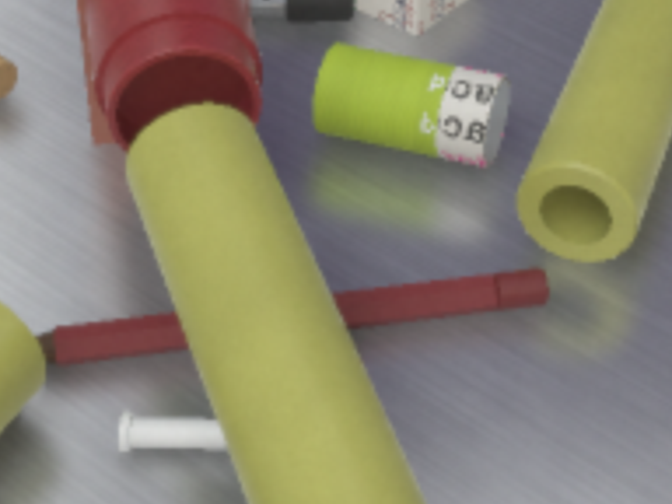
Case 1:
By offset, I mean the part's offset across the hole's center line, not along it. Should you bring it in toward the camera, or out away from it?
In toward the camera

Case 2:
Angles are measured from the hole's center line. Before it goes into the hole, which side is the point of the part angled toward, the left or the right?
It's angled toward the left.

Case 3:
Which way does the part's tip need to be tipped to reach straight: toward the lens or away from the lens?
Away from the lens, by 5°.
